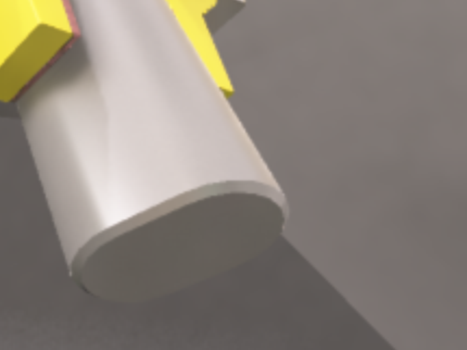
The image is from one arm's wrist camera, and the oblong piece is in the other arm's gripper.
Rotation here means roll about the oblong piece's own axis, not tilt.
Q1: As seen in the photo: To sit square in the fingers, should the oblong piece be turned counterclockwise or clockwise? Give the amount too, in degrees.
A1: Counterclockwise, 26°

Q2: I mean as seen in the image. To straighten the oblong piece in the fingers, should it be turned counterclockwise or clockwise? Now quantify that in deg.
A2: Counterclockwise, 26°

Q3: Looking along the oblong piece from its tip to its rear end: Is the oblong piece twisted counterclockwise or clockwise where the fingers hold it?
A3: Clockwise
